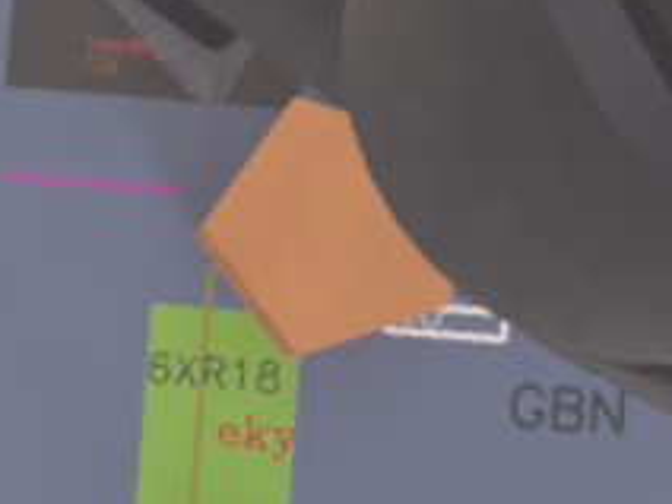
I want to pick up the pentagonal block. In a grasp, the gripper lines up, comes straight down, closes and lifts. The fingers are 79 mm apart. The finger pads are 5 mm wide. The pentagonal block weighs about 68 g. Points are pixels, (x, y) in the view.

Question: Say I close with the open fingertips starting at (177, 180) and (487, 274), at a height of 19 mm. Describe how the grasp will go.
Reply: It's held firmly, and lifts cleanly.
